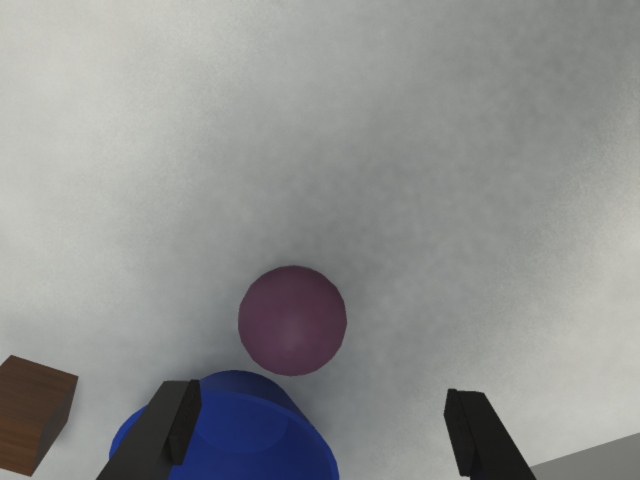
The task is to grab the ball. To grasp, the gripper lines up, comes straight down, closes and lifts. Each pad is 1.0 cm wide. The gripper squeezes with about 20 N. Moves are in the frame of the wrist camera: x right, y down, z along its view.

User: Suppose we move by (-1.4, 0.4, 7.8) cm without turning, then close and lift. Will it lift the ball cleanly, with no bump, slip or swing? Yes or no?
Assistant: No
